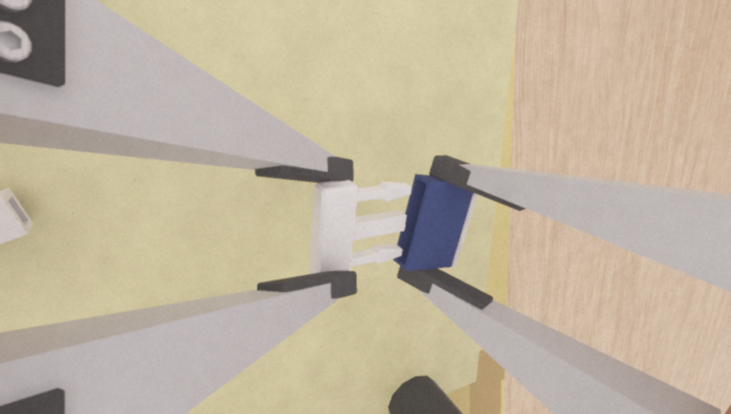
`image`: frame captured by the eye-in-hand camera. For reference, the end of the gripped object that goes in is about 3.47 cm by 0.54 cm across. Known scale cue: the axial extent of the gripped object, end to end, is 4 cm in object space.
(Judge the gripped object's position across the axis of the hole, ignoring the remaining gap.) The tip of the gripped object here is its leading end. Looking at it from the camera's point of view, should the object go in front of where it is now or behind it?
front

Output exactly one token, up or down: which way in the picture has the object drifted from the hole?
up

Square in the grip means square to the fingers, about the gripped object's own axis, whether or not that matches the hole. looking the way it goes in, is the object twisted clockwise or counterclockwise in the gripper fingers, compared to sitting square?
clockwise

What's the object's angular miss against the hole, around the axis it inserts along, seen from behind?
2 degrees clockwise

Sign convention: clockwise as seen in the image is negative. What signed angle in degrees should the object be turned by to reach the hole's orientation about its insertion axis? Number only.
2

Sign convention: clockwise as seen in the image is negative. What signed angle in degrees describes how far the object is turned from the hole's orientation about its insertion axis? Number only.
-2

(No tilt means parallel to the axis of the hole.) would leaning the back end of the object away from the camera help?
no

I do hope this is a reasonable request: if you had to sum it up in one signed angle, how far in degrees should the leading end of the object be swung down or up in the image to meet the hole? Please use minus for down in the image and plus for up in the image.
-8°

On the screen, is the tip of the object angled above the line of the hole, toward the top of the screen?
Yes

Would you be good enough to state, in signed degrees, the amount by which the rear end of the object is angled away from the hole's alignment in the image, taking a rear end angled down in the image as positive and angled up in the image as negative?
+8°
